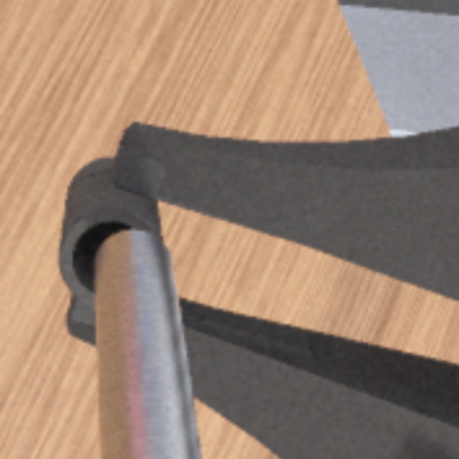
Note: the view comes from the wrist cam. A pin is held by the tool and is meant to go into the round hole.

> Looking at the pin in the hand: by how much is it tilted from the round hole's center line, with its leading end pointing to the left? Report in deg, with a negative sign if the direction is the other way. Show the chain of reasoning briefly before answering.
Leading end at [133, 266]
30 mm back along its center line: [144, 390]
If it were straight, that would be at [137, 349]
The difference has a component of 6.1 px to the right
At about 10.14 px/mm, that's 6.1 / 10.14 = 0.6 mm
Its tail end leans asin(0.6 / 30) = 1° that way, so its leading end points to the left
=> 1
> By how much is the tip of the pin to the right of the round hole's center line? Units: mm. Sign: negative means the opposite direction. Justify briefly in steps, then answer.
Leading end at [133, 266], round hole at [111, 259]
Gap along the axis ≈ 5.6 mm
Pushed straight in, it lands at [132, 254]
Its miss has a component of 21.4 px to the right
Scale that way ≈ 8.23 px/mm
Offset = 21.4 / 8.23 = 2.6 mm
=> 2.6
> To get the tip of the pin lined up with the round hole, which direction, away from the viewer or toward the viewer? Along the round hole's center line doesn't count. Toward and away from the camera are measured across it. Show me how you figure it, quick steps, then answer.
Leading end at [133, 266], round hole at [111, 259]
Gap along the axis ≈ 5.6 mm
Pushed straight in, it lands at [132, 254]
Its miss has a component of 5.0 px toward the viewer
Scale that way ≈ 7.98 px/mm
Offset = 5.0 / 7.98 = 0.6 mm
=> Away
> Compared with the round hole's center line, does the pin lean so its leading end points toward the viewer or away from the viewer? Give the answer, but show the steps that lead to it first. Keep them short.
Leading end at [133, 266]
30 mm back along its center line: [144, 390]
If it were straight, that would be at [137, 349]
The difference has a component of 41.9 px away from the viewer
At about 9.54 px/mm, that's 41.9 / 9.54 = 4.4 mm
Its tail end leans asin(4.4 / 30) = 8° that way, so its leading end points toward the viewer
=> Toward
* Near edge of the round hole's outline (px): [110, 221]
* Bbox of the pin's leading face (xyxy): [94, 230, 172, 302]
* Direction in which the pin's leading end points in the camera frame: [-0.04, -0.48, 0.87]
